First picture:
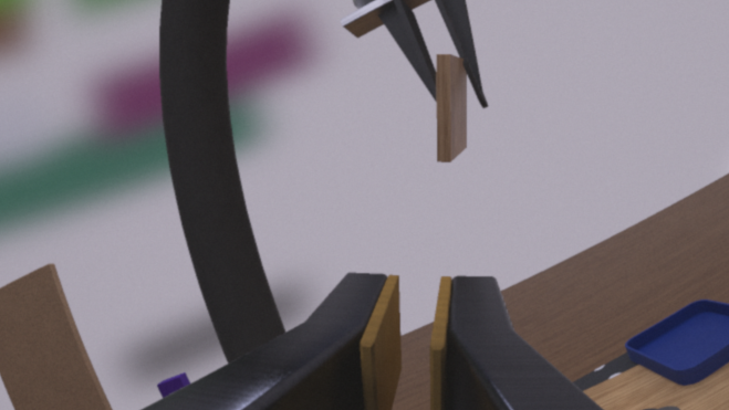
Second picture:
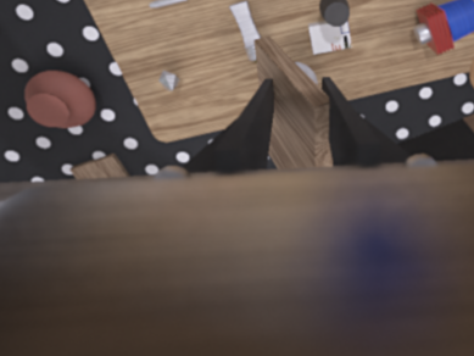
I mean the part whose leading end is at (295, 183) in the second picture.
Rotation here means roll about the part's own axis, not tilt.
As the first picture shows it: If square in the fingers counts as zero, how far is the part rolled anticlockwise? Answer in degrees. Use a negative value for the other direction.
-25.0

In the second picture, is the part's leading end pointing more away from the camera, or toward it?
away

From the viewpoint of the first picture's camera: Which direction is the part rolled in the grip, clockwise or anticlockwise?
clockwise
